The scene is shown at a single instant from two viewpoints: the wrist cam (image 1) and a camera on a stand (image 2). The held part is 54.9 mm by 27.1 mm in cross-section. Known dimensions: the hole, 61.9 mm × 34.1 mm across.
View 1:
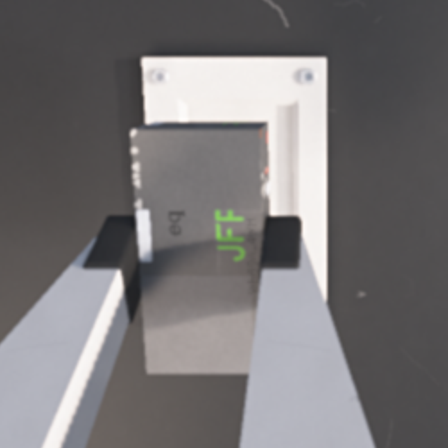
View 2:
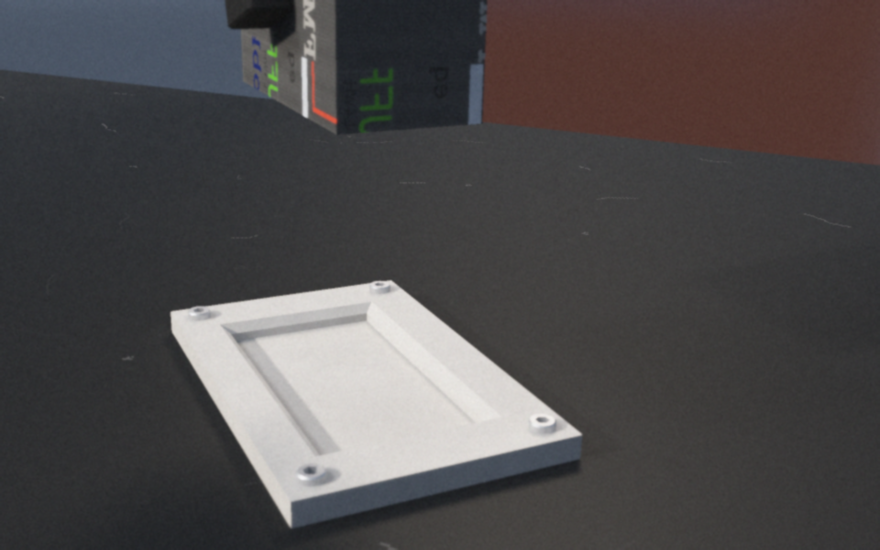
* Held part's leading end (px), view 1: [216, 232]
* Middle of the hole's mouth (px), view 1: [241, 201]
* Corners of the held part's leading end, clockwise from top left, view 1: [155, 120], [268, 120], [272, 335], [168, 335]
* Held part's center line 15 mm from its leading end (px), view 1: [207, 246]
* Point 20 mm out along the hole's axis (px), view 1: [234, 213]
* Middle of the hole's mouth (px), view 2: [347, 366]
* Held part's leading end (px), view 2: [352, 100]
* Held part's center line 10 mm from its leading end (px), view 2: [351, 47]
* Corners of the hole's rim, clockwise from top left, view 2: [230, 326], [367, 305], [487, 414], [322, 449]
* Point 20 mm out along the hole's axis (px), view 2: [347, 278]
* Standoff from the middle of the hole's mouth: 57.2 mm
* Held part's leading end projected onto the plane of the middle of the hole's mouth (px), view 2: [353, 372]
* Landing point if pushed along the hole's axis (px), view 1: [241, 192]

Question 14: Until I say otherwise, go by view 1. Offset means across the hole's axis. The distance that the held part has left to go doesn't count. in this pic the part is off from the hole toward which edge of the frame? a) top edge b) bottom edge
a

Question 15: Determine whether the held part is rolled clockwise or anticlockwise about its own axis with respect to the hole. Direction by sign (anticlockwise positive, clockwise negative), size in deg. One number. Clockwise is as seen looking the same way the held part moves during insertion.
0
